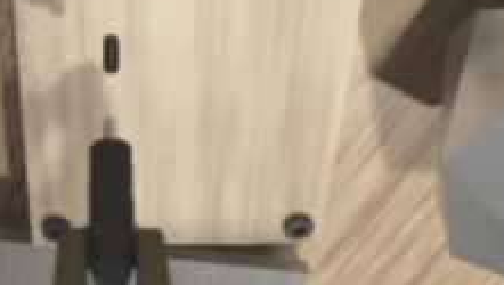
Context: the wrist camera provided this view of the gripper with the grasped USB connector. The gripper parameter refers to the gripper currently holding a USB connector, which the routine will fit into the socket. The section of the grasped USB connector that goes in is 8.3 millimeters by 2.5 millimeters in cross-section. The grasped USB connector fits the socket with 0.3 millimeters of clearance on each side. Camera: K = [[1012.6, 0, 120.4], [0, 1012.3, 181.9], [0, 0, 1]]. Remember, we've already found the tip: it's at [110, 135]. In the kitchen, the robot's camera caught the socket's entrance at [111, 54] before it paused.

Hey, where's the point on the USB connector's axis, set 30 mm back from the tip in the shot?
[111, 260]

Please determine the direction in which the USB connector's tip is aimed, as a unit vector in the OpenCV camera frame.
[-0.01, -0.64, 0.77]

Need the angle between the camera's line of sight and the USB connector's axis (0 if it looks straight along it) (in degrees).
37°

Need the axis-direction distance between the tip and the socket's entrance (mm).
25.1 mm

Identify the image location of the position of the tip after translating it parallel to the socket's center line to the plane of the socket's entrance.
[109, 54]

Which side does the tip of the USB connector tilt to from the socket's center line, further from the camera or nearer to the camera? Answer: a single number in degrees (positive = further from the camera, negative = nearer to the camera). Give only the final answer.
0

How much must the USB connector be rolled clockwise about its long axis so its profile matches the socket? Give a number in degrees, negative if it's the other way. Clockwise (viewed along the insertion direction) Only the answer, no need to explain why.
0

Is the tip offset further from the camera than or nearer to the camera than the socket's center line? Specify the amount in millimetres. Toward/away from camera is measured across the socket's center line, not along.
0.0 mm
